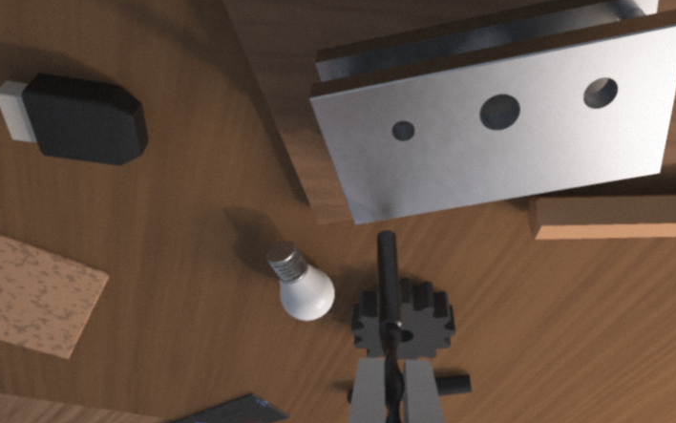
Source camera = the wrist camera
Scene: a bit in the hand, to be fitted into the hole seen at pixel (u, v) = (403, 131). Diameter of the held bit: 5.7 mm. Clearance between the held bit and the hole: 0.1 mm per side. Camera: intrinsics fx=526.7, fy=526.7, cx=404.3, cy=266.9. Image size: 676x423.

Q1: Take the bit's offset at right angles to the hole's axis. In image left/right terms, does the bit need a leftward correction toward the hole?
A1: No
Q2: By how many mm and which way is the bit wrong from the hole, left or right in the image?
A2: 5.5 mm left
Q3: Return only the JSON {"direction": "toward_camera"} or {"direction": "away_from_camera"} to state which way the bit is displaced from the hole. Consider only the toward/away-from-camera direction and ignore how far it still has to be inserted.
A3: {"direction": "away_from_camera"}
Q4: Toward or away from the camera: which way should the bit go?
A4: Toward the camera
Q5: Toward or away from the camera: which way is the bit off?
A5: Away from the camera
